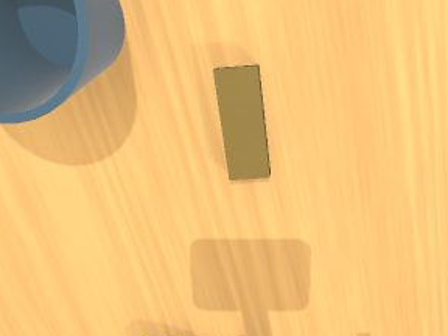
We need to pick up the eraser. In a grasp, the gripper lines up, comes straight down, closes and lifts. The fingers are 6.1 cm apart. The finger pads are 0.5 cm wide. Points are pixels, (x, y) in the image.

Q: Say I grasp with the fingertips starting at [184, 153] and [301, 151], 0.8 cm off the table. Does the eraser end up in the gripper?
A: Yes.
